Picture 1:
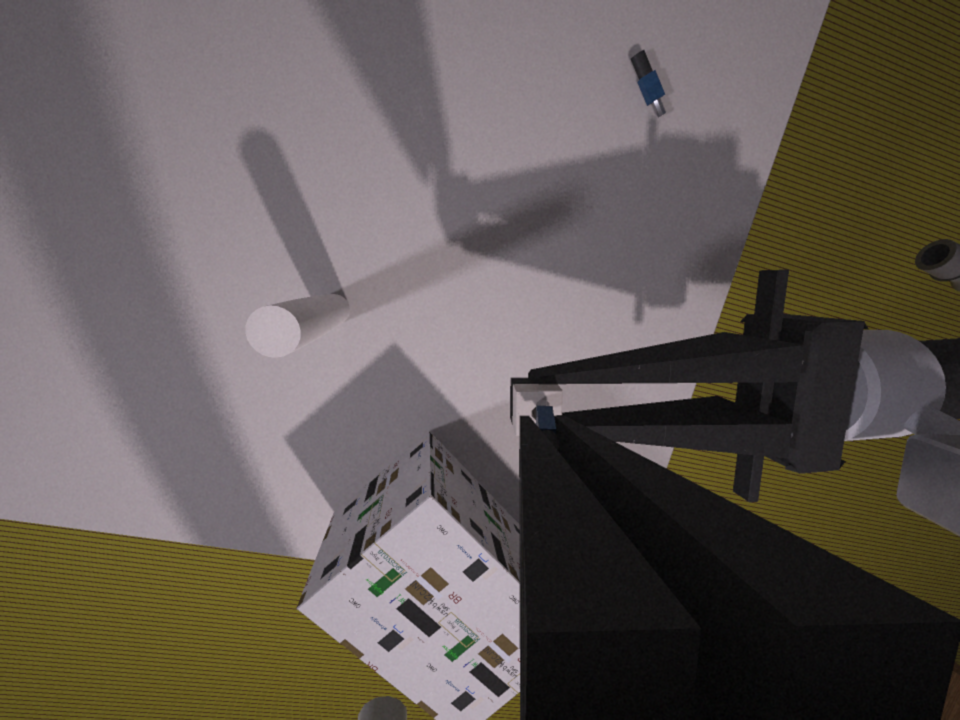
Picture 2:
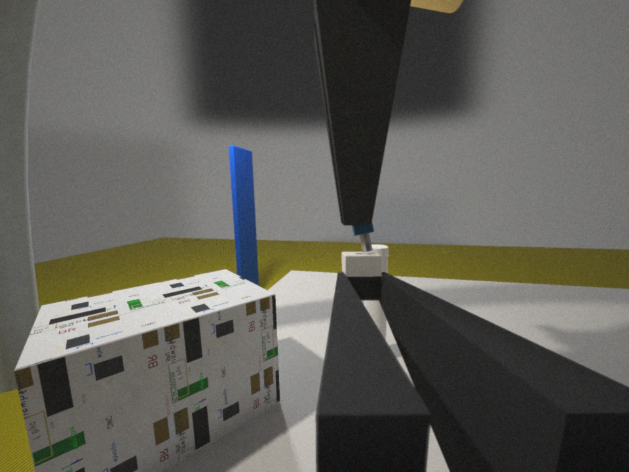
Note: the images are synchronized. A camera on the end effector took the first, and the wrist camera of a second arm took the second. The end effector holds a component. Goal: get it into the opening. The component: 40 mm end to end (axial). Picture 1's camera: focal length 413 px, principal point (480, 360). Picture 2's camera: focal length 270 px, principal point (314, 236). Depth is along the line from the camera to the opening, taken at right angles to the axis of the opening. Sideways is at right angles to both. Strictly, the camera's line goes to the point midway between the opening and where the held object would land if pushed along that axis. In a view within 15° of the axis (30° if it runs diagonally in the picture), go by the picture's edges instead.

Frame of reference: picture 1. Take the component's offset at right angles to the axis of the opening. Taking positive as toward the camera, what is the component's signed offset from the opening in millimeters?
+3 mm
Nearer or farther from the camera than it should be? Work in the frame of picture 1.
nearer
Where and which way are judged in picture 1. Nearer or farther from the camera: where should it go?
farther
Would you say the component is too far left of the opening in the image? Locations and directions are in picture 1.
No
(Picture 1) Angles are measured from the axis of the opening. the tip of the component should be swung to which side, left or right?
left
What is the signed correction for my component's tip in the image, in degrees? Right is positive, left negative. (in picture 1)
-11°
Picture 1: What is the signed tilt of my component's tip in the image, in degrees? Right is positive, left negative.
11°
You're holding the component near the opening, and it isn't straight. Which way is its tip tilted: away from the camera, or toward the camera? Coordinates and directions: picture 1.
toward
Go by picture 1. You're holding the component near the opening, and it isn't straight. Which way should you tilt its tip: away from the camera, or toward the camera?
away
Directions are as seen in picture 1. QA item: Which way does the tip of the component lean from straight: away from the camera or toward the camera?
The tip leans 7° toward the camera.
